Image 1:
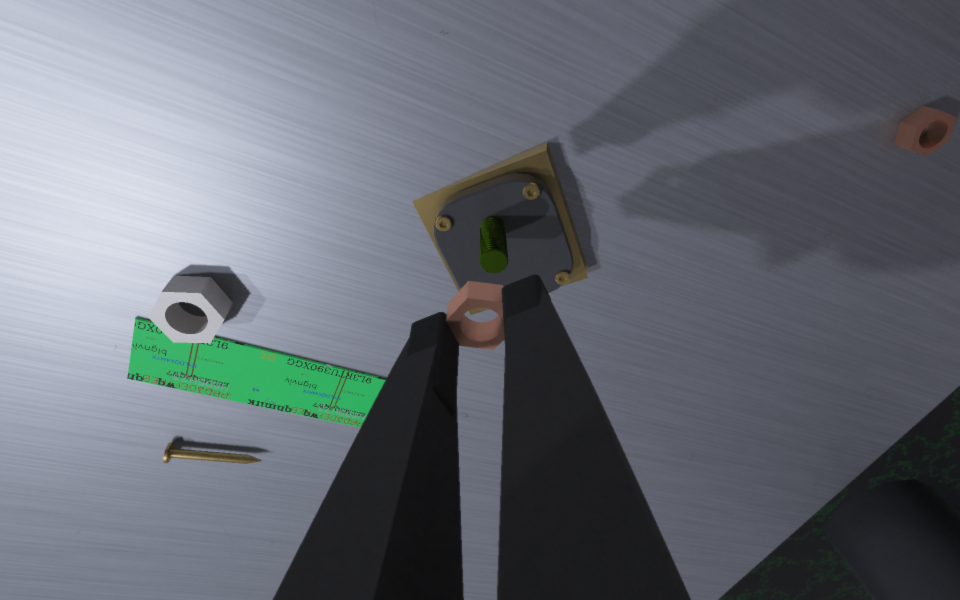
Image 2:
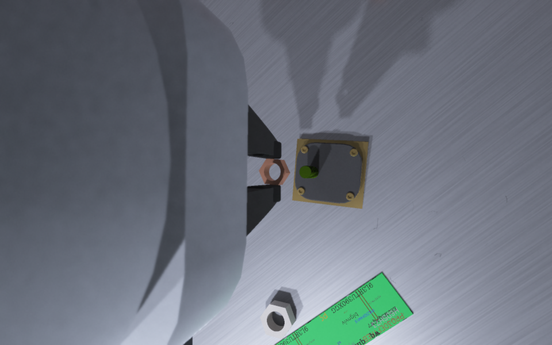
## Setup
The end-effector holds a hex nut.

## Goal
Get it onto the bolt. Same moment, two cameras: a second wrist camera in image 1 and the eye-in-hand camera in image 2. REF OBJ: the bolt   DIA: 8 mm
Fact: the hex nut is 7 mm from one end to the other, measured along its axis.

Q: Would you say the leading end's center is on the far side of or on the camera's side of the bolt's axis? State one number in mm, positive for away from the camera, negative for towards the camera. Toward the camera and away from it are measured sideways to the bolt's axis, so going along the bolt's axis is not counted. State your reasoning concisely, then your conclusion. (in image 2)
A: Image 2: leading end at (277, 171), bolt at (305, 171)
Image 1: leading end at (481, 306), bolt at (494, 262)
Let g be the gap along the axis, d the offset away from image 2's camera, and s the offset downward in image 2
s ≈ 0.6 mm
In image 2 it looks 14.6 mm out along the axis: 0.25 g + 0.97 d - 0.01 s = 14.6
In image 1 it looks 9.6 mm out along the axis: 0.52 g - 0.79 d + 0.31 s = 9.6
Solving: g = 29.4 mm, d = 7.5 mm
So: 7.5

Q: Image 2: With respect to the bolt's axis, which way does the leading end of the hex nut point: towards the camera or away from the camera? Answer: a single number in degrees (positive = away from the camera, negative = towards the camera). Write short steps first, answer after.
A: Leading end at (277, 171)
10 mm back along its center line: (269, 171)
If it were straight, that would be at (270, 171)
The difference has a component of 0.4 px away from the camera
At about 1.9 px/mm, that's 0.4 / 1.9 = 0.2 mm
Its tail end leans asin(0.2 / 10) = 1° that way, so its leading end points towards the camera
So: -1

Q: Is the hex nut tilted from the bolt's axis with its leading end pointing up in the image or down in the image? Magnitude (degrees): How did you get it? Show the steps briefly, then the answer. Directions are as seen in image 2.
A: Leading end at (277, 171)
10 mm back along its center line: (269, 171)
If it were straight, that would be at (270, 171)
The difference has a component of 0.2 px down in the image
At about 2.04 px/mm, that's 0.2 / 2.04 = 0.1 mm
Its tail end leans asin(0.1 / 10) = 1° that way, so its leading end points up in the image
So: up, 1°
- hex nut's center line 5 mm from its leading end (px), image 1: (481, 319)
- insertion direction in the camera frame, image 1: [0.00, -0.58, 0.81]
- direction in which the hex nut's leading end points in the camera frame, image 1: [0.02, -0.57, 0.82]
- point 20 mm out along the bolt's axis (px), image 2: (295, 171)
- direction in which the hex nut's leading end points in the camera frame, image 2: [0.37, 0.00, 0.93]
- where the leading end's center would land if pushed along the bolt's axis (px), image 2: (293, 172)
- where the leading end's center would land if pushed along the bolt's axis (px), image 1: (481, 241)

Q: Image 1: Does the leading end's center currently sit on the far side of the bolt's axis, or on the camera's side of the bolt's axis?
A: camera's side

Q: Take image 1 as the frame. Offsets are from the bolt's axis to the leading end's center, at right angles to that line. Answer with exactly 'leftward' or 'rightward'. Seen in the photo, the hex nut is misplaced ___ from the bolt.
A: leftward

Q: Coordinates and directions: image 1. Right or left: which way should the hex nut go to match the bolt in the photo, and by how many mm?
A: Right, 3.4 mm
